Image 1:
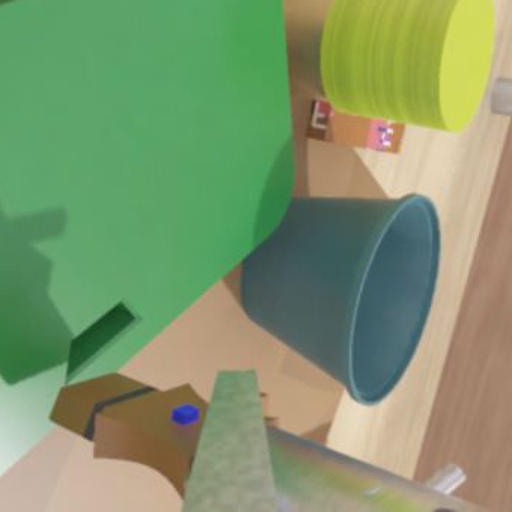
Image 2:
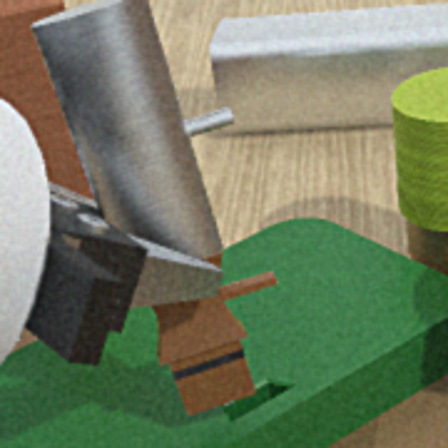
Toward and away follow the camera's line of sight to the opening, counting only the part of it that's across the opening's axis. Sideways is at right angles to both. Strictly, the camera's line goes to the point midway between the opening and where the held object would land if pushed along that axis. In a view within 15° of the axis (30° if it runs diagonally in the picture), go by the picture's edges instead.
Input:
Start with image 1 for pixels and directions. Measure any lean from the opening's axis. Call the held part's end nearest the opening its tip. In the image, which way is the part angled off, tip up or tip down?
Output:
Tip down

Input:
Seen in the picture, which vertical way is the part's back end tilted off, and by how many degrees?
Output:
Up, 3°

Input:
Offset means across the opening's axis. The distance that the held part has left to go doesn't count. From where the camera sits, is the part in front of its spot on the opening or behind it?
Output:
in front

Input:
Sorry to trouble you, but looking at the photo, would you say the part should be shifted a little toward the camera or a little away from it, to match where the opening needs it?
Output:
away

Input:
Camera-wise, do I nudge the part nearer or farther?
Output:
farther

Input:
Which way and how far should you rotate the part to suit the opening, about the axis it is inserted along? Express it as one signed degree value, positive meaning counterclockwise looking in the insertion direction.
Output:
+24°

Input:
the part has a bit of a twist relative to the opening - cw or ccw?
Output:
cw

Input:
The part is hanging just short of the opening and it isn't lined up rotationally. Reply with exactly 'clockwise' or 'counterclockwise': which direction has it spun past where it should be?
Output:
clockwise

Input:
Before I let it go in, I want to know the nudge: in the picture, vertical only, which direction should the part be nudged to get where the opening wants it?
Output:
Up

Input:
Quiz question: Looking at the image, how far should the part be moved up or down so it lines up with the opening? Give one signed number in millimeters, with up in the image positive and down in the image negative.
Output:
+9 mm

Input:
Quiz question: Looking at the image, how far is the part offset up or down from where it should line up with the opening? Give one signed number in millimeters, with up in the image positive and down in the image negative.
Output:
-9 mm

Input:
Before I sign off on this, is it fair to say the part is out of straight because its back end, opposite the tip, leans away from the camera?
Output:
No

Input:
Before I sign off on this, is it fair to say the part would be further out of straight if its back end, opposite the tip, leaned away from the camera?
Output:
No
